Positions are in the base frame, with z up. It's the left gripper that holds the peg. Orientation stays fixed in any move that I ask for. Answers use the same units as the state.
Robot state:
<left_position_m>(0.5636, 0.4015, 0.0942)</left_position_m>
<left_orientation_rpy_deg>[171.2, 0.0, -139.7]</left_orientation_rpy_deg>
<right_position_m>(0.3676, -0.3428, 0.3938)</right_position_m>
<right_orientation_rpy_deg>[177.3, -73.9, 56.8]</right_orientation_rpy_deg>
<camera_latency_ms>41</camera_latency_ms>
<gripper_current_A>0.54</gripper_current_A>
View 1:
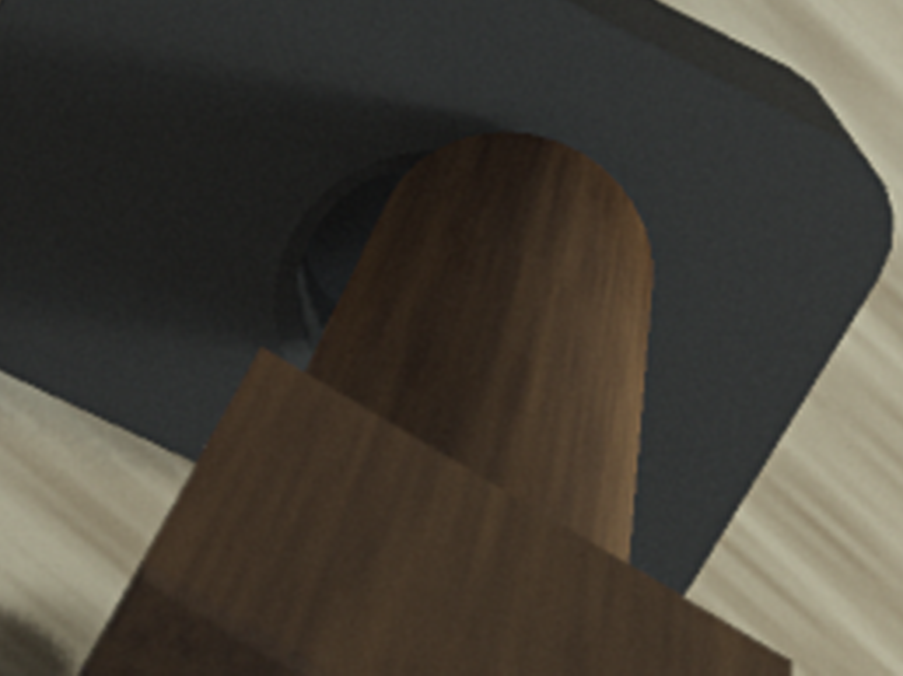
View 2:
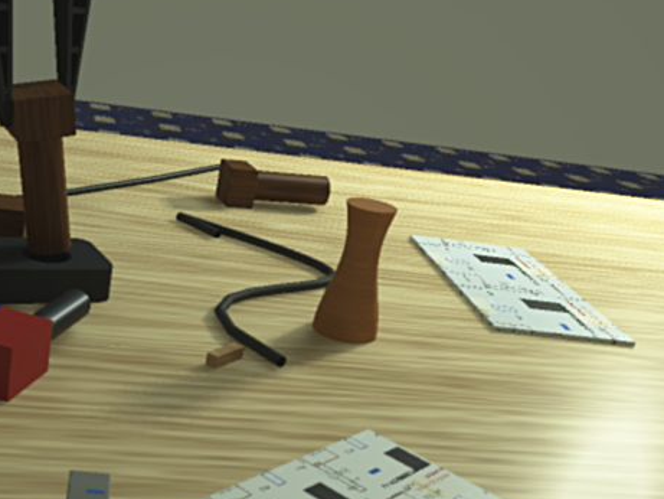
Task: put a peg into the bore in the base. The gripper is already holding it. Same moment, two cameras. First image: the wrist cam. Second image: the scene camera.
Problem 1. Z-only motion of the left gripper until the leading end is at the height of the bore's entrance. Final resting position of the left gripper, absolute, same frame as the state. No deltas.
(0.5636, 0.4015, 0.0916)

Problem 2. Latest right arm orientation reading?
[177.3, -73.9, 56.8]
